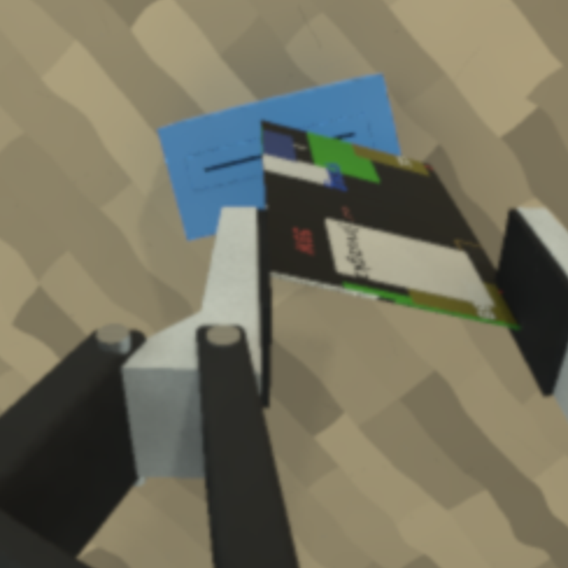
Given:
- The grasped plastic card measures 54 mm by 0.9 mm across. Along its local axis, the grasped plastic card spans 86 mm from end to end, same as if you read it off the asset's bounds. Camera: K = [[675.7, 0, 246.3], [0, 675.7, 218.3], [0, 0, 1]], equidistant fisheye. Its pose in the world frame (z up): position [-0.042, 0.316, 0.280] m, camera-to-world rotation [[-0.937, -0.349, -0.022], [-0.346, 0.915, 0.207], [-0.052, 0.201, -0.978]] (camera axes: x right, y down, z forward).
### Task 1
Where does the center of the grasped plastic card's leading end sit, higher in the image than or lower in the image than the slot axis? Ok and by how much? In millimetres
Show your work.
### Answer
Leading end at [347, 143], slot at [279, 152]
Gap along the axis ≈ 35.3 mm
Pushed straight in, it lands at [338, 134]
Its miss has a component of 18.9 px toward the top of the picture
Scale that way ≈ 2.85 px/mm
Offset = 18.9 / 2.85 = 6.6 mm
Answer: Higher, 6.6 mm
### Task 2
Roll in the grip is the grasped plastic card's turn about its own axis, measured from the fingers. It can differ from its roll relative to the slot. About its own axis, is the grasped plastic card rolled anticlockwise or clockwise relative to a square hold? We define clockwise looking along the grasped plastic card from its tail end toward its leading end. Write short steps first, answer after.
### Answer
Across its leading end, its midline runs from [265, 121] to [425, 164]
Square in the fingers, that would run from [261, 142] to [430, 144]
So it's rolled about 15° clockwise
Answer: Clockwise
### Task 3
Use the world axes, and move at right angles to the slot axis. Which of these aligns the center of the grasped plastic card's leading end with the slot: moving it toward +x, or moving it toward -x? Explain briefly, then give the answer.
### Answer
Move to the right ≈ -20.6 mm, along [-0.94, -0.35, 0.00]
Move toward the bottom of the picture ≈ 6.6 mm, along [-0.35, 0.94, 0.00]
x: -20.6 × -0.94 + 6.6 × -0.35 = 17.1 mm
Answer: +x
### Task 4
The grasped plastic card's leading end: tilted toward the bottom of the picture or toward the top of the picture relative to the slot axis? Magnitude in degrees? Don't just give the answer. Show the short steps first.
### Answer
Leading end at [347, 143]
50 mm back along its center line: [377, 218]
If it were straight, that would be at [369, 163]
The difference has a component of 56.0 px toward the bottom of the picture
At about 4.34 px/mm, that's 56.0 / 4.34 = 12.9 mm
Its tail end leans asin(12.9 / 50) = 15° that way, so its leading end points toward the top of the picture
Answer: Up, 15°
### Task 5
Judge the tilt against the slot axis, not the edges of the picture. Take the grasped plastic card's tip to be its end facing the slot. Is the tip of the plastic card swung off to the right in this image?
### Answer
No.
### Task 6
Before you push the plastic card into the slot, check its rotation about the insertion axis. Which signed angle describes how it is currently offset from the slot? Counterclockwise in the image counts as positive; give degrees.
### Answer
-29°
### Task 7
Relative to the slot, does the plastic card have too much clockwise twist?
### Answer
Yes.
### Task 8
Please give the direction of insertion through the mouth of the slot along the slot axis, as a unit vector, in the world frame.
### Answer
[0.00, 0.00, -1.00]
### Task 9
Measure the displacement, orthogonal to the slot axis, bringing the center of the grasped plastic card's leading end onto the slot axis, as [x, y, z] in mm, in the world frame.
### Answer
[17.1, 13.4, 0.0]
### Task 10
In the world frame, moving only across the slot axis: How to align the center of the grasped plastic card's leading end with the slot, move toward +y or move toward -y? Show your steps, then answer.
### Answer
Move to the right ≈ -20.6 mm, along [-0.94, -0.35, 0.00]
Move toward the bottom of the picture ≈ 6.6 mm, along [-0.35, 0.94, 0.00]
y: -20.6 × -0.35 + 6.6 × 0.94 = 13.4 mm
Answer: +y
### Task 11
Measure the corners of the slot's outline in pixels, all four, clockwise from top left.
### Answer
[206, 168], [351, 132], [352, 136], [207, 171]
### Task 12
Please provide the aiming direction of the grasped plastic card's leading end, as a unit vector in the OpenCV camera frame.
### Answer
[0.00, -0.45, 0.89]
